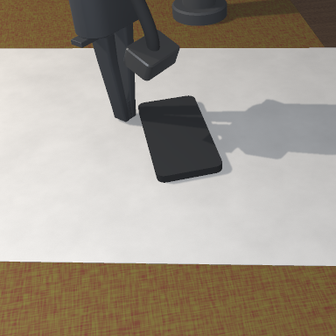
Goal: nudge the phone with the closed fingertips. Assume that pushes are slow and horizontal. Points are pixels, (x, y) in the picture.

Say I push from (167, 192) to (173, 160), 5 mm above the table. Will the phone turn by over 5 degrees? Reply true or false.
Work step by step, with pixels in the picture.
In the picture, it goes mostly up.
The center of mass is at (177, 135).
The push's line passes through the center of mass.
Pushing up, through the center of mass, slides it with almost no turn.
Answer: false
